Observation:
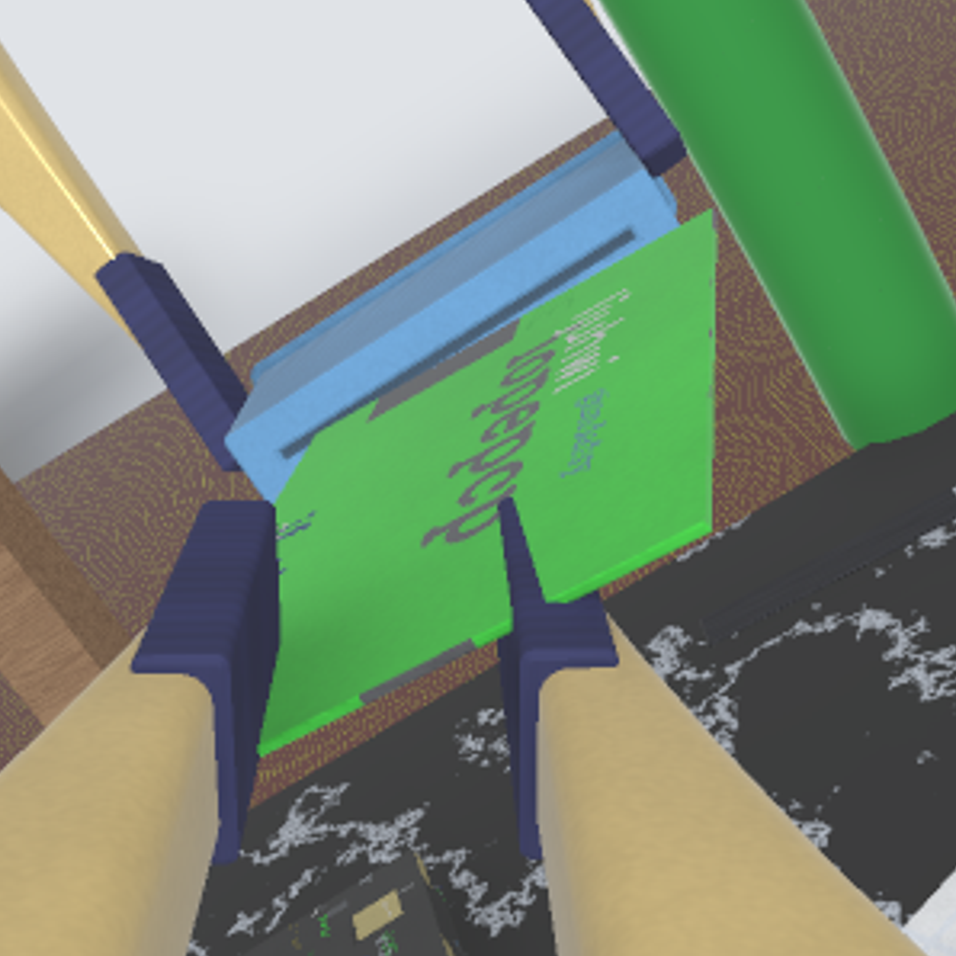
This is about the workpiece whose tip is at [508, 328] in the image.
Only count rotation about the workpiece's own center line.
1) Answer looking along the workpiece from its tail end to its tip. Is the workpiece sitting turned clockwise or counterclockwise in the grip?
Counterclockwise

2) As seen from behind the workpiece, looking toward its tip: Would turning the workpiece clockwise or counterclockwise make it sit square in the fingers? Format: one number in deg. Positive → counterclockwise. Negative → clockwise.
-32
